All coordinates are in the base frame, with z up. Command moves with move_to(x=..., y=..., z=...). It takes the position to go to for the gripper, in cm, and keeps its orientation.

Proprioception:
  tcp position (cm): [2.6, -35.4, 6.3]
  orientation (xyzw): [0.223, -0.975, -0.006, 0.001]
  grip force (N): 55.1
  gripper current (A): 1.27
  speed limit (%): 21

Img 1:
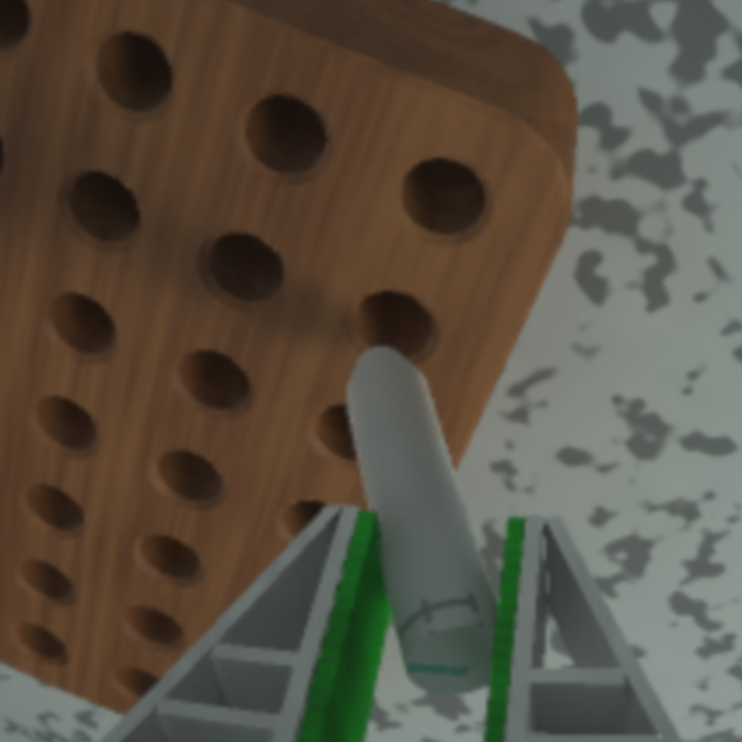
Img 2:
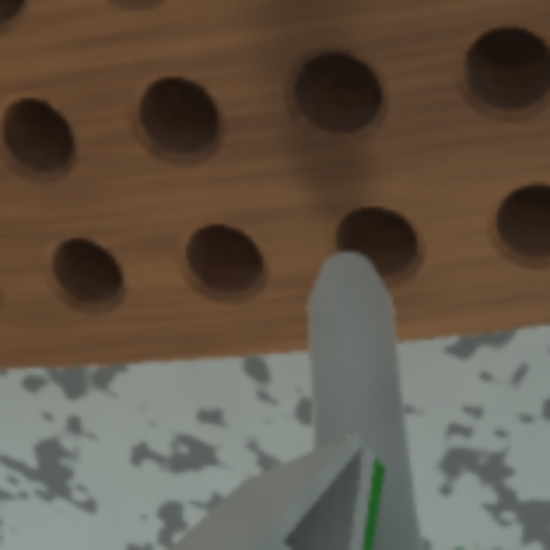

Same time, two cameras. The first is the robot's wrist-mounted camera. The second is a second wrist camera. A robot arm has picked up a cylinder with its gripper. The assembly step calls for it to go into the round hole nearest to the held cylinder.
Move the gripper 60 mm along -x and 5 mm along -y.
move_to(x=-3.4, y=-35.9, z=6.3)
